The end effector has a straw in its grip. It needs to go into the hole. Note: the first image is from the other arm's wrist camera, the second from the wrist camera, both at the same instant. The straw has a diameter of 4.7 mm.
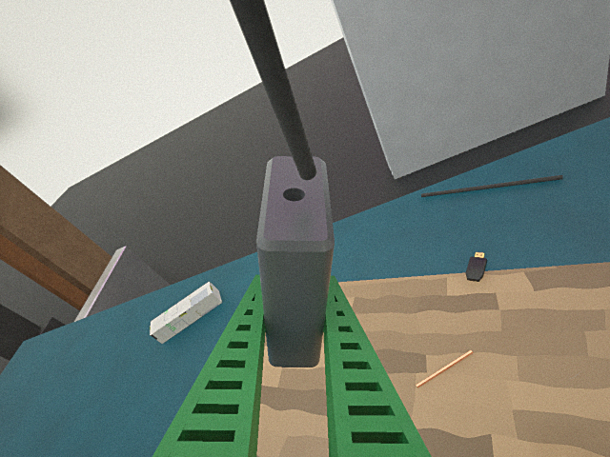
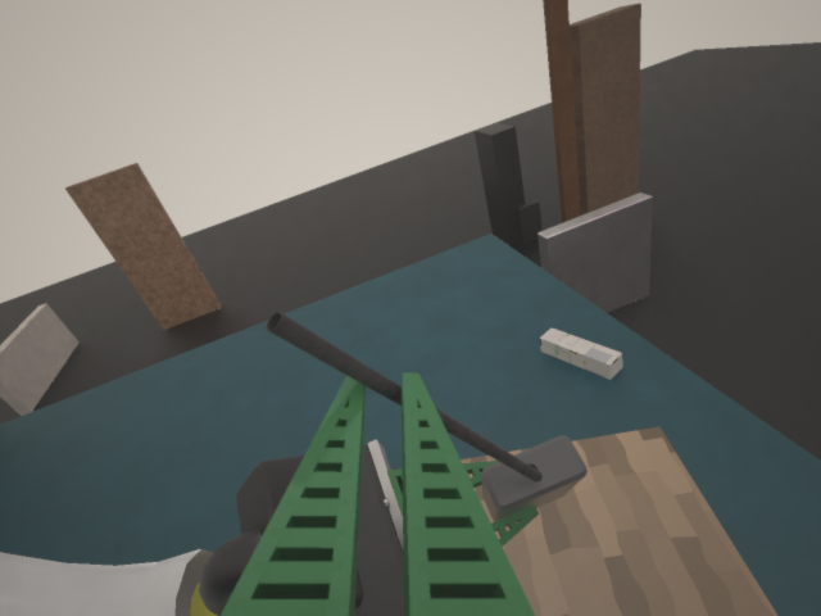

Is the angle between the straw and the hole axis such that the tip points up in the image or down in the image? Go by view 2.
Down
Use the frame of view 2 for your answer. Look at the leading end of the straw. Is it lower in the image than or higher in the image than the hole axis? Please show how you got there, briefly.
Tip at [536, 476], hole at [530, 471]
Gap along the axis ≈ 7.1 mm
Pushed straight in, it lands at [535, 479]
Its miss has a component of 8.3 px down in the image
Scale that way ≈ 2.42 px/mm
Offset = 8.3 / 2.42 = 3.4 mm
Answer: Lower
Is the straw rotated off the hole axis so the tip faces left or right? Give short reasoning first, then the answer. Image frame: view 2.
Tip at [536, 476]
50 mm back along its center line: [480, 443]
If it were straight, that would be at [552, 448]
The difference has a component of 69.4 px left
At about 3.05 px/mm, that's 69.4 / 3.05 = 22.8 mm
Its tail end leans asin(22.8 / 50) = 27° that way, so its tip points right
Answer: Right
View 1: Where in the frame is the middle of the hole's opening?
[293, 194]
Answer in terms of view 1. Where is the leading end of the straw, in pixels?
[308, 172]
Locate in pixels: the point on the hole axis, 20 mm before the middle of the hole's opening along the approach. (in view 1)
[294, 126]
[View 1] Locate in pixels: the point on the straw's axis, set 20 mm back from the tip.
[289, 121]
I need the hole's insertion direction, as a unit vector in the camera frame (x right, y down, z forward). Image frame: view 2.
[0.17, 0.49, 0.85]
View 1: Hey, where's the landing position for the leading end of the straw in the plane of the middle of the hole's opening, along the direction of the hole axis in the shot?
[307, 194]
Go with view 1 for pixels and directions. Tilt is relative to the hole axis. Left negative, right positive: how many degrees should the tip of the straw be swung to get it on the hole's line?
-13°
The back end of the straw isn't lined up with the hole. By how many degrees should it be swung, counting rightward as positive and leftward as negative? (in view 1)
+13°
